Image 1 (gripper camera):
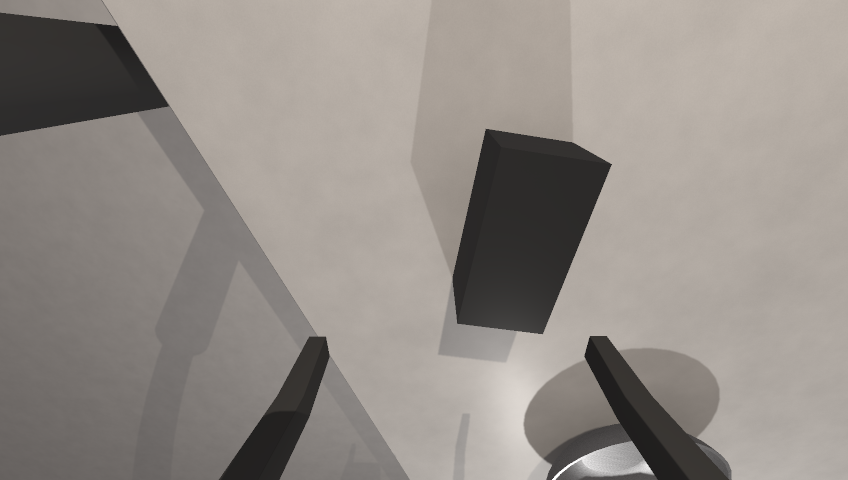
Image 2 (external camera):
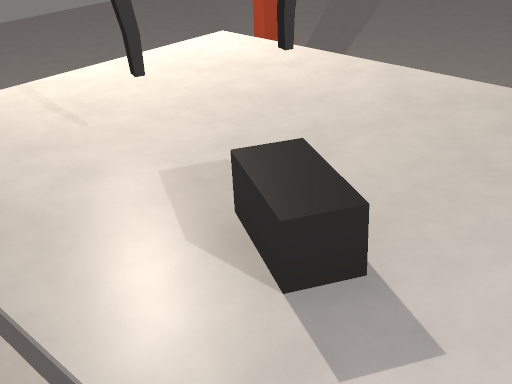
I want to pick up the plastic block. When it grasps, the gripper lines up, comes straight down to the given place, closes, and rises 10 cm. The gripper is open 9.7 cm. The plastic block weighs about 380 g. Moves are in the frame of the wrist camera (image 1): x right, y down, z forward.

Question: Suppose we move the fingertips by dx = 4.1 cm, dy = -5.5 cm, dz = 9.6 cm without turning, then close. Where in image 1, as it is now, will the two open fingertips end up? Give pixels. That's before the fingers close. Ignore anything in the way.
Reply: (430, 217) and (579, 216)

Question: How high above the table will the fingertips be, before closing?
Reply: 3.4 cm

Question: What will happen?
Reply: It's held firmly, and lifts cleanly.

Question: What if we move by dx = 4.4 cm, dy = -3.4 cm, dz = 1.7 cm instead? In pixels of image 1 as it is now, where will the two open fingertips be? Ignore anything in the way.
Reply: (442, 255) and (672, 254)

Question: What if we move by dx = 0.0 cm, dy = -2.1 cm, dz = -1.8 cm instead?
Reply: (312, 297) and (612, 296)

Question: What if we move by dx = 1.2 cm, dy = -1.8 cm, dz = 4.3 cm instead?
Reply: (376, 284) and (570, 284)
